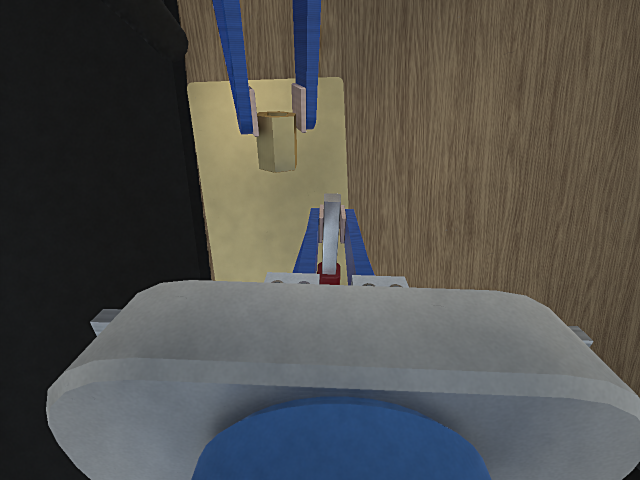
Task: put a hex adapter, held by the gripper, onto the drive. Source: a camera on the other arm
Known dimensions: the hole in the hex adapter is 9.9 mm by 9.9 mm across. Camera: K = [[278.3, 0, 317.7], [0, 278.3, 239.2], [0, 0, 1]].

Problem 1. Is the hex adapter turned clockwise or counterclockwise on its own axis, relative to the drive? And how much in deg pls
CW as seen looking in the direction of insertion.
0°
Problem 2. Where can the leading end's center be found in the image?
[278, 166]
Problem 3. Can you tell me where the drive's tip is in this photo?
[332, 197]
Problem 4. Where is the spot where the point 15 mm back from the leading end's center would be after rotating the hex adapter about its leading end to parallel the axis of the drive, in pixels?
[276, 136]
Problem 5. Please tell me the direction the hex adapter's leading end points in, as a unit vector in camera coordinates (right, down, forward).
[-0.02, 0.85, 0.53]
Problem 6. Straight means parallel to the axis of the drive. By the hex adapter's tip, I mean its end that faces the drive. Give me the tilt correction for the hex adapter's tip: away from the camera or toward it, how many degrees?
Away from the camera, 6°
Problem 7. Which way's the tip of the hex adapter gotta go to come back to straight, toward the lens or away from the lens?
Away
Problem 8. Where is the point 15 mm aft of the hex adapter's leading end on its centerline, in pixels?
[277, 135]
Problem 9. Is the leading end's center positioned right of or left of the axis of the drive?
Left
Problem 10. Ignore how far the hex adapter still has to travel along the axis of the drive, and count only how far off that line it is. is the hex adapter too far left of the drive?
yes
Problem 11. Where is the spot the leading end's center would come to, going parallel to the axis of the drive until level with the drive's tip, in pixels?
[281, 202]
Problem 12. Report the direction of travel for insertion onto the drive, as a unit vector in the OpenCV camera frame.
[-0.01, 0.79, 0.61]
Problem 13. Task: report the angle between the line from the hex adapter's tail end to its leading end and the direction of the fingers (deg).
4
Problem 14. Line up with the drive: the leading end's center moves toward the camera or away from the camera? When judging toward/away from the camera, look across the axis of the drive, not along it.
Away
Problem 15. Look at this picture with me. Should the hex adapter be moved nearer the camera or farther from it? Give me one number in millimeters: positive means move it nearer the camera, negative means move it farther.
-4.7 mm
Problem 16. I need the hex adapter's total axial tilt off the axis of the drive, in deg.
6
